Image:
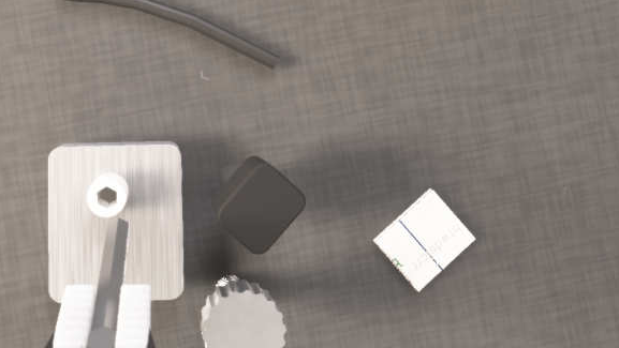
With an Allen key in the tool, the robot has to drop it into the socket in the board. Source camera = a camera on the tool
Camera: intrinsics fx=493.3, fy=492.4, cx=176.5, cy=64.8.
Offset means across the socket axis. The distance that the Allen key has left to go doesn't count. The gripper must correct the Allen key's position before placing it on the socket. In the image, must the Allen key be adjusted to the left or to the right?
To the left
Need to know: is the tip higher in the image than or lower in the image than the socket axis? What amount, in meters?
0.0067 m lower
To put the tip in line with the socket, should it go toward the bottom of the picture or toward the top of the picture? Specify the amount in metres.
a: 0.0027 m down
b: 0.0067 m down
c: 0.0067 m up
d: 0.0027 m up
c
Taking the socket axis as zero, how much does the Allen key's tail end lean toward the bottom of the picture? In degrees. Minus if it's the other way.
+23
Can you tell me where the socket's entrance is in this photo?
(106, 197)
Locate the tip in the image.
(118, 226)
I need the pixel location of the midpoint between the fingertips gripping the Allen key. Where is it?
(109, 301)
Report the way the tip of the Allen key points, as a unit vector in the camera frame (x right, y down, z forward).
[-0.03, -0.33, 0.94]
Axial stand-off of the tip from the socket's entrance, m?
Can't tell exactly when looking along the axis: about 0.0070 to 0.0270 m. A side view would help.
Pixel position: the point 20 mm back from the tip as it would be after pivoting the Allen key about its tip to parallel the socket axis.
(112, 244)
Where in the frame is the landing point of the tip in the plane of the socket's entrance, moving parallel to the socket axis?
(122, 215)
